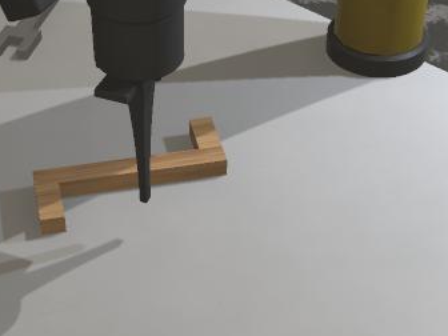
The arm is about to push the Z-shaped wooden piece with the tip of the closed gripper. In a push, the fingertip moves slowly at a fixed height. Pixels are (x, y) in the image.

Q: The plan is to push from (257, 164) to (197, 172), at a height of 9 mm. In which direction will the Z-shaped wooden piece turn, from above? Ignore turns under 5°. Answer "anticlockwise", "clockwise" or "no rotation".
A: no rotation
